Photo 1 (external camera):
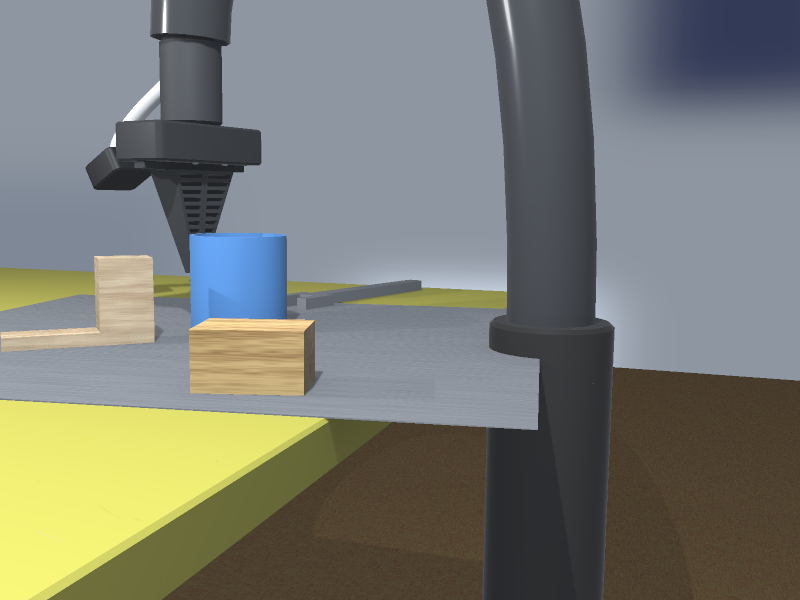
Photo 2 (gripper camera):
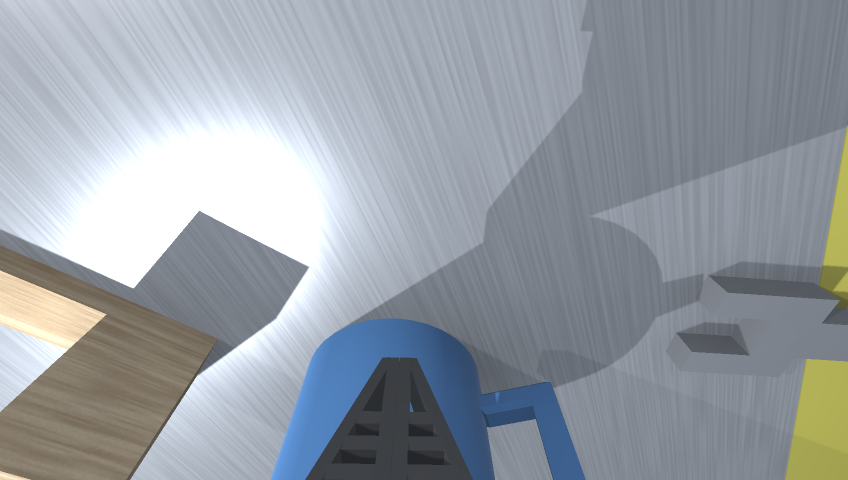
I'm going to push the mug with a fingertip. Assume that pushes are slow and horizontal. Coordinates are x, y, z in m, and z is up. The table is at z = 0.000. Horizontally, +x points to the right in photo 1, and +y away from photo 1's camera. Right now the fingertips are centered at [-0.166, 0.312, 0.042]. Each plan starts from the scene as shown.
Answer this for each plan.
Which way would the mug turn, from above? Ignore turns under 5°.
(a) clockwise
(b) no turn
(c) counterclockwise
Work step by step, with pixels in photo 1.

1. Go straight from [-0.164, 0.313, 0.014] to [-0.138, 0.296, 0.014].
Center of mass: [242, 288]
Path: [197, 304] to [223, 307]
The line of the push goes through the center of mass.
That leaves almost no lever to turn it.
Answer: b

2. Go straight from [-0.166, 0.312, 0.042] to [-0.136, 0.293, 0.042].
Center of mass: [242, 288]
Path: [194, 272] to [225, 275]
The line of the push goes through the center of mass.
That leaves almost no lever to turn it.
Answer: b
